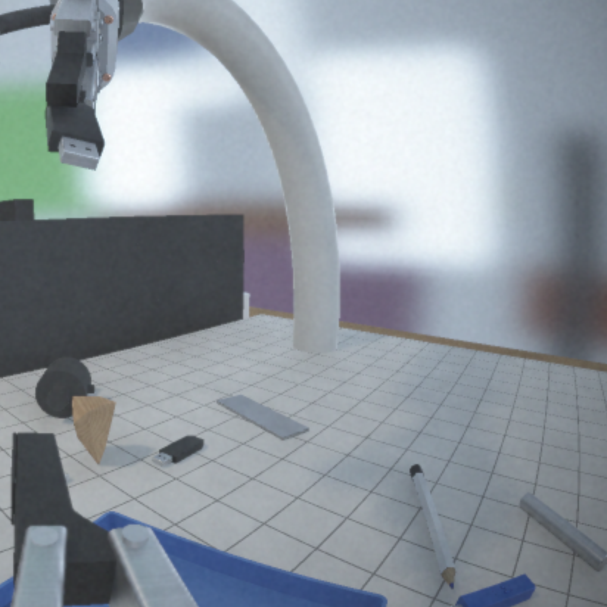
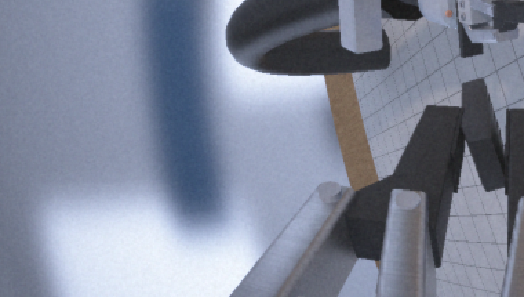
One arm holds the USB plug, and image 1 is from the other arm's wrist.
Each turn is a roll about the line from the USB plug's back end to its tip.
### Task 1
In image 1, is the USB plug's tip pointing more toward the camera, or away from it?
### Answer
toward

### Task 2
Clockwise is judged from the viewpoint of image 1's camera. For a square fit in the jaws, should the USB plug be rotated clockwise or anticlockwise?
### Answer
anticlockwise

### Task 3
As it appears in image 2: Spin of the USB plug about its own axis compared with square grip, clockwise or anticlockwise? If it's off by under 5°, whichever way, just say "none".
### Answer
anticlockwise

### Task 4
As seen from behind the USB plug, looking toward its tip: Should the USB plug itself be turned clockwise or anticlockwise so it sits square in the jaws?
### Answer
clockwise
